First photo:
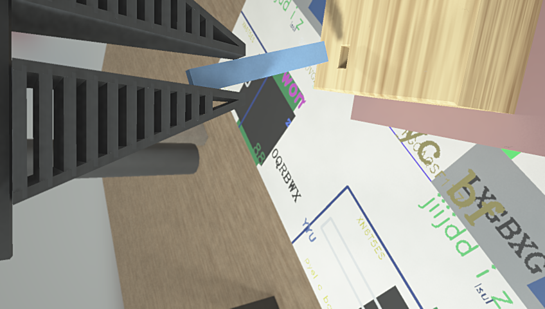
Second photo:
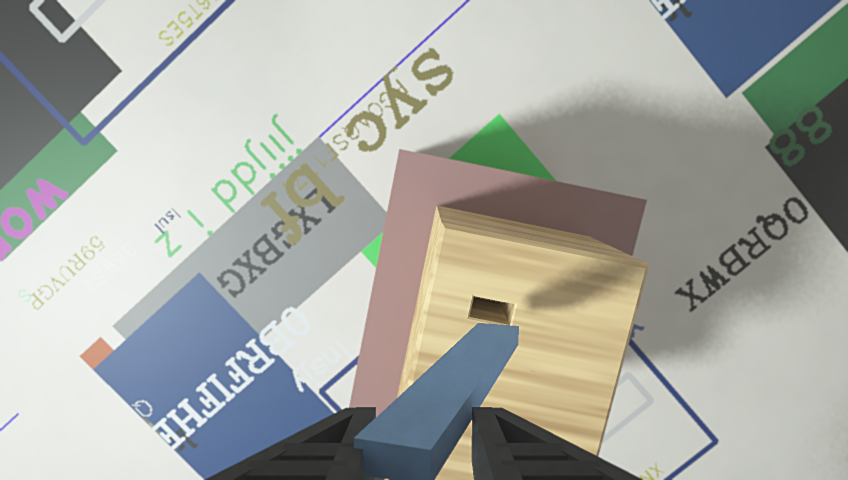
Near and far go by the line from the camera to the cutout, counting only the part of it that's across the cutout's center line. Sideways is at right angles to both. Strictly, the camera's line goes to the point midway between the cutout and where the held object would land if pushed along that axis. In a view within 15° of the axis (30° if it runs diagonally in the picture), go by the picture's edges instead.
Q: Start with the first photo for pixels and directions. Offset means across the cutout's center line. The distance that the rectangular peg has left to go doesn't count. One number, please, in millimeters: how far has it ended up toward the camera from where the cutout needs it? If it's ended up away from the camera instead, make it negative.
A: +1.1 mm
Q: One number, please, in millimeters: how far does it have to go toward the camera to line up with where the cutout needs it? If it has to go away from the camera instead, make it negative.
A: -1.1 mm
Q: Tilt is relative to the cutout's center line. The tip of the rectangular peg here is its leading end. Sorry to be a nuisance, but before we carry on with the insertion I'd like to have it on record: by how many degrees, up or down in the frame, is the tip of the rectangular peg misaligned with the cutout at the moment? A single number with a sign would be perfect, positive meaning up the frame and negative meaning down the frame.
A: +18°
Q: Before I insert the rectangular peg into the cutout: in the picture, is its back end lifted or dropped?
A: Dropped
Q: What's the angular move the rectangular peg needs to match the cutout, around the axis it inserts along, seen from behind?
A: 12 degrees clockwise
